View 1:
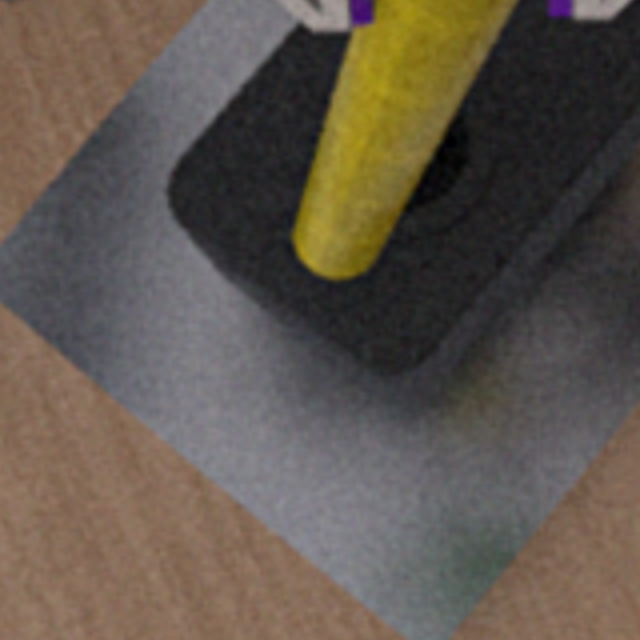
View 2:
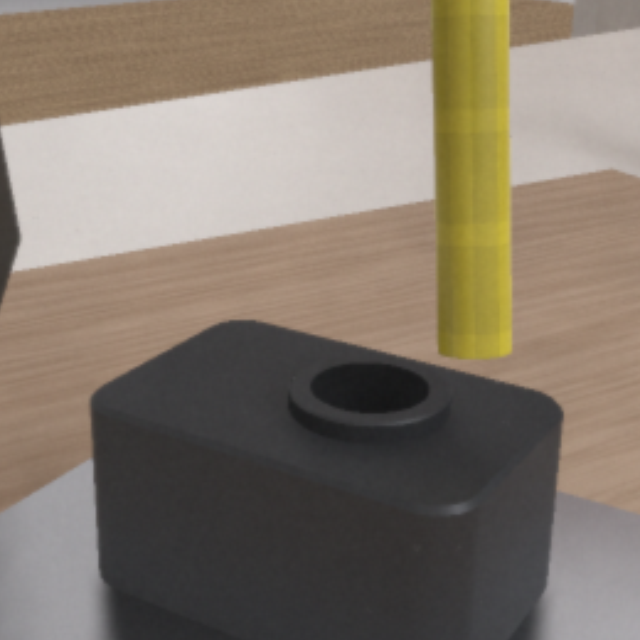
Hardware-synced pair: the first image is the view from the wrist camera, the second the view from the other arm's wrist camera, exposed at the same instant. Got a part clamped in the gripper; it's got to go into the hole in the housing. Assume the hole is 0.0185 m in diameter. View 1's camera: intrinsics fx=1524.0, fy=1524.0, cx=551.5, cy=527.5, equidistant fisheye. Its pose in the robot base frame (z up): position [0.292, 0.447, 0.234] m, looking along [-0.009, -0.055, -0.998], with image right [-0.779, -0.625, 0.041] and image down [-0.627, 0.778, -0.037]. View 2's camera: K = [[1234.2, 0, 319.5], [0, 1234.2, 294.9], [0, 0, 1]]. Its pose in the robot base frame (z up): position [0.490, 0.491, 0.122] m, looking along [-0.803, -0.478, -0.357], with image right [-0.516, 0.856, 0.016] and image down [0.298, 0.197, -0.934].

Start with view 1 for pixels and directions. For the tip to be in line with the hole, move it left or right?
right
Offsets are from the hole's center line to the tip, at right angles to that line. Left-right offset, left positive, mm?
10.8 mm
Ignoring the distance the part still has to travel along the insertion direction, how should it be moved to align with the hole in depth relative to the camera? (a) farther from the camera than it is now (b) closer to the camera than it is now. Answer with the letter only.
a
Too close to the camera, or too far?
Too close.
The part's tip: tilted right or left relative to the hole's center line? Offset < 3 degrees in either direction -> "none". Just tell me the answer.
left
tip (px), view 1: (338, 235)
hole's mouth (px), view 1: (399, 144)
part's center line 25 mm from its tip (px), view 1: (361, 178)
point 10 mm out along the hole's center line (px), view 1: (395, 121)
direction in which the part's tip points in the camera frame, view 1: [-0.24, 0.06, 0.97]
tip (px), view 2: (474, 351)
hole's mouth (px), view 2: (369, 386)
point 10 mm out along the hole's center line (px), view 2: (371, 327)
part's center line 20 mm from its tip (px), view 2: (472, 216)
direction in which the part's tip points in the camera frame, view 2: [0.04, 0.98, 0.17]
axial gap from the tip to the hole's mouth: 8.4 mm
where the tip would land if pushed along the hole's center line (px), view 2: (471, 402)
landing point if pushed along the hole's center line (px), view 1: (344, 250)
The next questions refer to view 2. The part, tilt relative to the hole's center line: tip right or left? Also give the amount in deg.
4 degrees right
